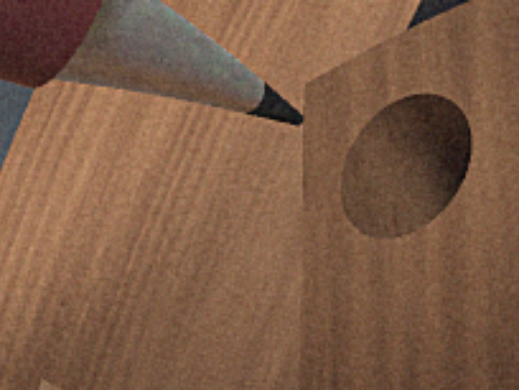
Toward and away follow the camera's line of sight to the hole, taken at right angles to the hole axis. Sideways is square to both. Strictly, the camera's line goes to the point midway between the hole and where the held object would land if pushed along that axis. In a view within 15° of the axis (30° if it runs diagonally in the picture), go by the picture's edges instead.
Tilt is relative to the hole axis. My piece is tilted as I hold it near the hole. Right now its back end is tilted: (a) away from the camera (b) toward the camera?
b
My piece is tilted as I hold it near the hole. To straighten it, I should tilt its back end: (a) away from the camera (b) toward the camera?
a
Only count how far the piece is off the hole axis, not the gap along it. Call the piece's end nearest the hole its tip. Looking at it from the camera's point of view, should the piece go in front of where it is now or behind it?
front
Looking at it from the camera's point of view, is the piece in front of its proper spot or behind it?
behind
